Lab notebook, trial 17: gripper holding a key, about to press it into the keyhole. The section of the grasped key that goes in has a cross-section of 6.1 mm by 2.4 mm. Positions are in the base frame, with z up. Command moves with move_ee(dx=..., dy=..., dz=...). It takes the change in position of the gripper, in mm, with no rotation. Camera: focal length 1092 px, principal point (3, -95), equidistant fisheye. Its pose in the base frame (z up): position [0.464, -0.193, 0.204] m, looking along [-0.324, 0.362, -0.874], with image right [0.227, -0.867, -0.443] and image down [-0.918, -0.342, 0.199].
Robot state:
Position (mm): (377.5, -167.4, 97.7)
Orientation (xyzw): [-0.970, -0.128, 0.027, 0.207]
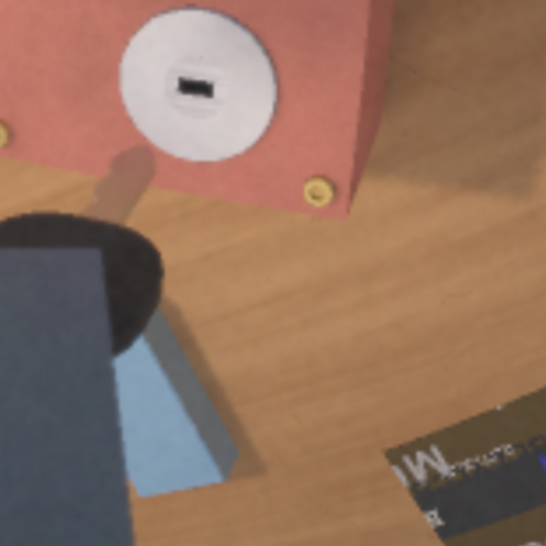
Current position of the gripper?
(377.5, -167.4, 97.7)
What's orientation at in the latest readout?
[-0.970, -0.128, 0.027, 0.207]
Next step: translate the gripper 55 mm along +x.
move_ee(dx=55.0, dy=0.0, dz=0.0)
